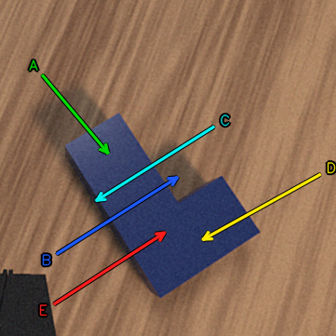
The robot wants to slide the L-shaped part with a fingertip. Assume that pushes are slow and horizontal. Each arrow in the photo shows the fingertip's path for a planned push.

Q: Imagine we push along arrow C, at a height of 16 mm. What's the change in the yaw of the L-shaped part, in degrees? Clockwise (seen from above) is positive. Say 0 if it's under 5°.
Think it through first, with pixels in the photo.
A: The push goes from (213, 127) to (96, 200).
In the photo, it goes mostly left.
The center of mass is at (152, 207).
The push's line passes above the center of mass.
Pushing left, above the center of mass, turns it counterclockwise.
Answer: -48
